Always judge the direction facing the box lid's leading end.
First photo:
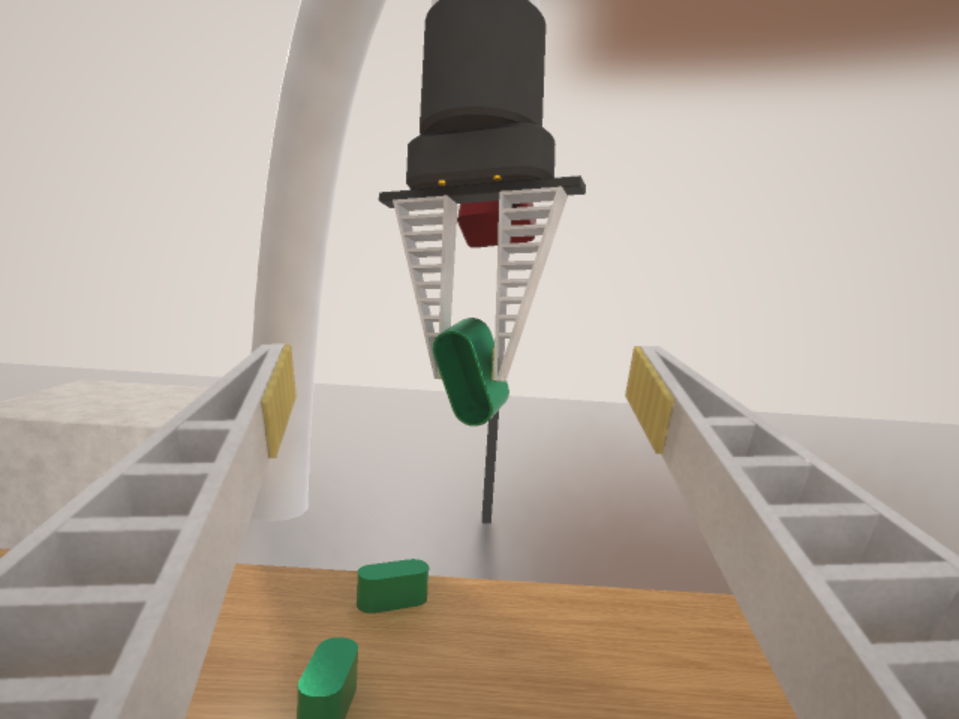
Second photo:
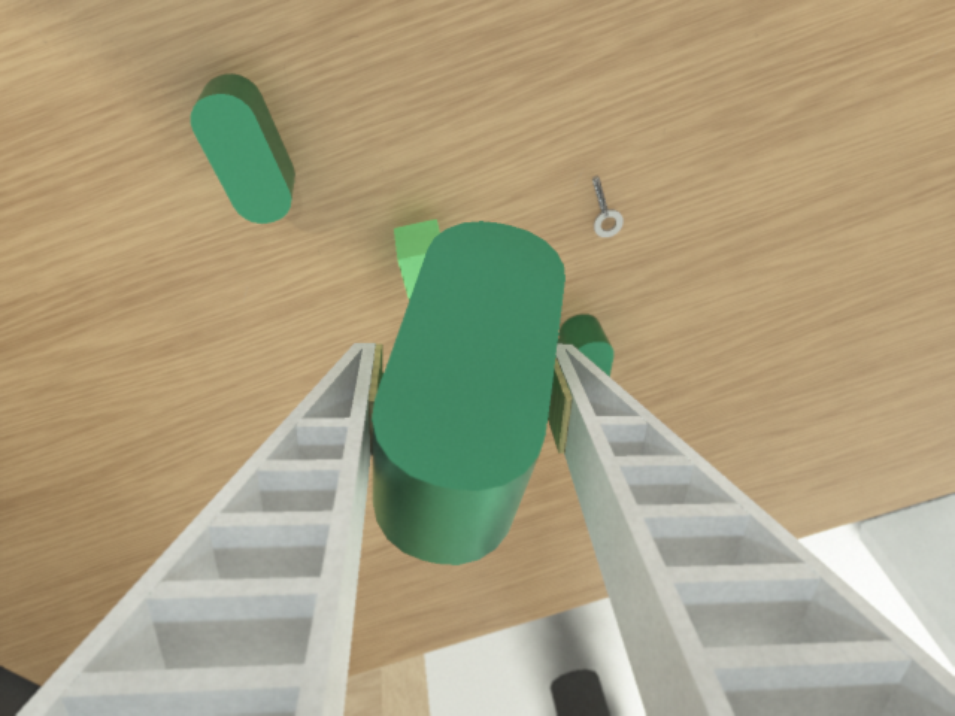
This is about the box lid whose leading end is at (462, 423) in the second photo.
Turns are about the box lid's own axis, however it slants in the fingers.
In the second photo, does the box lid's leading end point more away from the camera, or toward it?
away

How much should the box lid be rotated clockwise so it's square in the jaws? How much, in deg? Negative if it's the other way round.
13

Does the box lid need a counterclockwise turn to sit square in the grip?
no

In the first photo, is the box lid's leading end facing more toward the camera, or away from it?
toward
